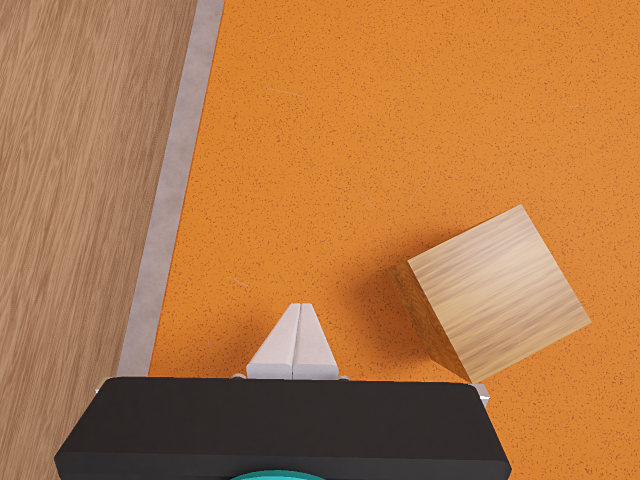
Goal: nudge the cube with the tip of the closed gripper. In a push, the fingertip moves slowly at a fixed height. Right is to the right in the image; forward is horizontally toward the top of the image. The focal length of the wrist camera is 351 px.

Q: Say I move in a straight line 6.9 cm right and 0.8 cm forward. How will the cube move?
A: It slides along with almost no turn.
